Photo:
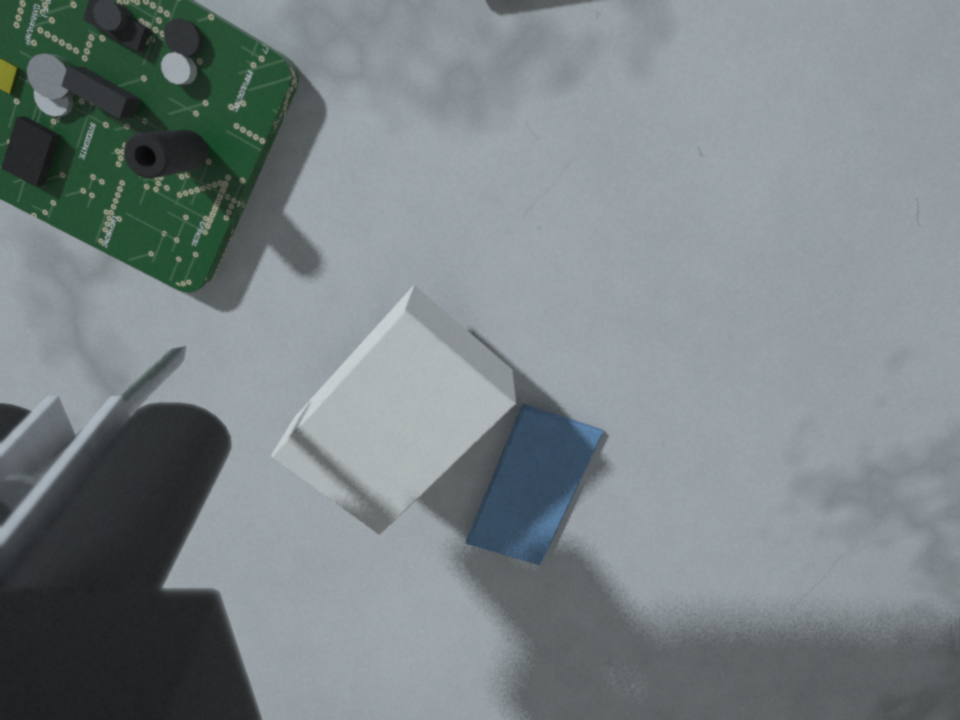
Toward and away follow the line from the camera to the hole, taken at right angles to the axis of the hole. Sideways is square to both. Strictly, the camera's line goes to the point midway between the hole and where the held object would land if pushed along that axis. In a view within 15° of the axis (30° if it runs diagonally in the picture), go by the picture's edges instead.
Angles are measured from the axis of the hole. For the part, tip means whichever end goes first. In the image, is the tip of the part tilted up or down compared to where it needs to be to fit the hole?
up
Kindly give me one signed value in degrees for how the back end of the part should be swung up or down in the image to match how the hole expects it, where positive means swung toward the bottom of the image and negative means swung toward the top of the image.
-2°
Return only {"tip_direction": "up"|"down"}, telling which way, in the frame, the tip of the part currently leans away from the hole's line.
{"tip_direction": "up"}
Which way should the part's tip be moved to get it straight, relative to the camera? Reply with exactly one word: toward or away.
toward
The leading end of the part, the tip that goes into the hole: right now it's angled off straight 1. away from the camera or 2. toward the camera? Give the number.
1
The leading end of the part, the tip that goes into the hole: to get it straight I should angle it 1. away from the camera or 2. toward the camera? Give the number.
2
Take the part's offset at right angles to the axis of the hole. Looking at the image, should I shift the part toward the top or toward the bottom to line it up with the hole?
Shift it toward the top of the image.
